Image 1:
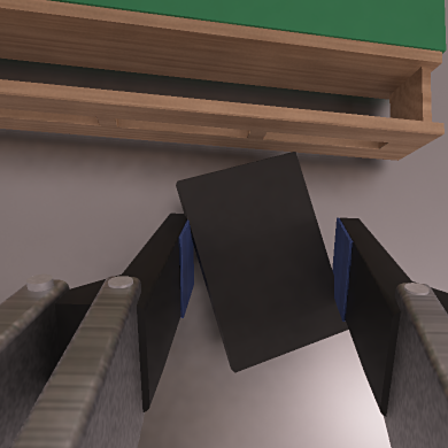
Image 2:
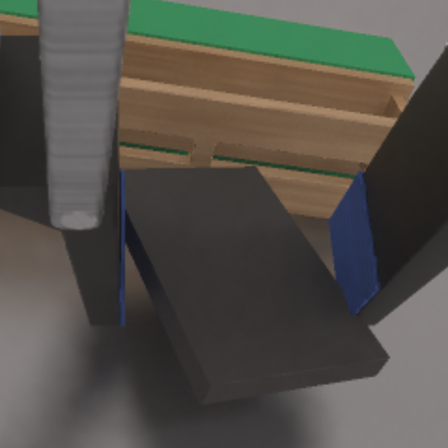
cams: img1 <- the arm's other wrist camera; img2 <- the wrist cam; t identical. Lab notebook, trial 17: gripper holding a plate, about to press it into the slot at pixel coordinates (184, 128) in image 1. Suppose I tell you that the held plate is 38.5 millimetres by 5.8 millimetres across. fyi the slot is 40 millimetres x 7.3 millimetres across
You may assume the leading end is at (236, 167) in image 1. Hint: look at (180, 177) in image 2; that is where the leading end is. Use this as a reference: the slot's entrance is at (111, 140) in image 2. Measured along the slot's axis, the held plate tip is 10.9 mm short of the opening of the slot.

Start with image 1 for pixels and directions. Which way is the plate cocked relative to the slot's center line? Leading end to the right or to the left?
Left
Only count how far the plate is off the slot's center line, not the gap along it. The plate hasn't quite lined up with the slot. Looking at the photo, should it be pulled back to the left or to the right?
It should be pulled back to the left.
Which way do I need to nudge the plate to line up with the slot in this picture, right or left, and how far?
Left, 16 mm
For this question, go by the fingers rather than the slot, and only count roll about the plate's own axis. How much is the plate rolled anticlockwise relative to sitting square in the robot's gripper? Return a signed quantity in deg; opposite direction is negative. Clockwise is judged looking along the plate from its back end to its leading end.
-14
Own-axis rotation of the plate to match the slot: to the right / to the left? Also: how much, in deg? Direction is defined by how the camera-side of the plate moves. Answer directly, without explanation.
Left, 3 degrees
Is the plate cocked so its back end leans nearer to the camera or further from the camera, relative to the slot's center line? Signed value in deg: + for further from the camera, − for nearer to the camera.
4
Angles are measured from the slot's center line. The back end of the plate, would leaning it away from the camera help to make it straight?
No
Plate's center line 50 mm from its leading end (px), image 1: (283, 322)
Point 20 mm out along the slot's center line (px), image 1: (181, 192)
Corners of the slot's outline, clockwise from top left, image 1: (114, 118), (250, 130), (247, 138), (117, 127)
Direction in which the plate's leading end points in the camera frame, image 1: [-0.29, -0.96, 0.03]
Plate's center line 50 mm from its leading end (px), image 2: (278, 344)
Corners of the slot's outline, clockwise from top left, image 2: (29, 115), (195, 139), (189, 164), (27, 141)
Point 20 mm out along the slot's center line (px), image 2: (110, 190)
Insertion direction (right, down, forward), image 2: [0.00, -0.67, 0.74]
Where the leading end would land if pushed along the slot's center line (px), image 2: (178, 151)
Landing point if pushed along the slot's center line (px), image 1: (237, 133)
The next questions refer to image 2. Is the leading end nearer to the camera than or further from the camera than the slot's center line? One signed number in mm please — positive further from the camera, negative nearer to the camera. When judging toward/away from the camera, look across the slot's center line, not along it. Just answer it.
4
